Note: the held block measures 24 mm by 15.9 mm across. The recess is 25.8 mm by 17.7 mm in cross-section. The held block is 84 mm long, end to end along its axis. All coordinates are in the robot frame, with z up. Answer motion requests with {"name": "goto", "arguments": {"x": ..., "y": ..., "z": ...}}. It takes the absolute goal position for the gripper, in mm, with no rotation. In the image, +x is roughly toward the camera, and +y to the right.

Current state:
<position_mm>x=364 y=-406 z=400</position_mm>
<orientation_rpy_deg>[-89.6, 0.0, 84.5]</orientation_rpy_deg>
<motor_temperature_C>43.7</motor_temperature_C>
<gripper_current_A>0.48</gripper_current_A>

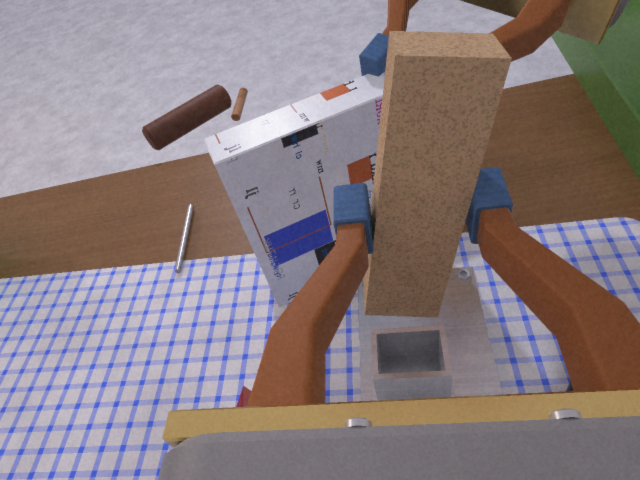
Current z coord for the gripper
400

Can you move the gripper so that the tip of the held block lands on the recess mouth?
{"name": "goto", "arguments": {"x": 365, "y": -404, "z": 362}}
